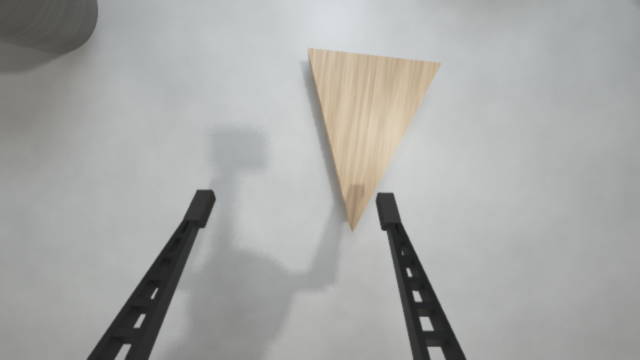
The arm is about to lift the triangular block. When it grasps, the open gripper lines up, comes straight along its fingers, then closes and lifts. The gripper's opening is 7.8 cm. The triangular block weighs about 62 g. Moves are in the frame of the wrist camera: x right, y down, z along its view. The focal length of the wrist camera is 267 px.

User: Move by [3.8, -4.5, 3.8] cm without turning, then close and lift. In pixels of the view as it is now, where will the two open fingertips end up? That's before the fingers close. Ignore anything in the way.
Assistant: [299, 119] and [424, 121]

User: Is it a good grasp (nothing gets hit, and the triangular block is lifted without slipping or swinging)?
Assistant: Yes

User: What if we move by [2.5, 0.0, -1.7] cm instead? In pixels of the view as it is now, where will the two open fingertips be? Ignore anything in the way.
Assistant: [259, 196] and [443, 199]

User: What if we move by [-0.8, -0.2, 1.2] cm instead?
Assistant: [209, 190] and [356, 192]
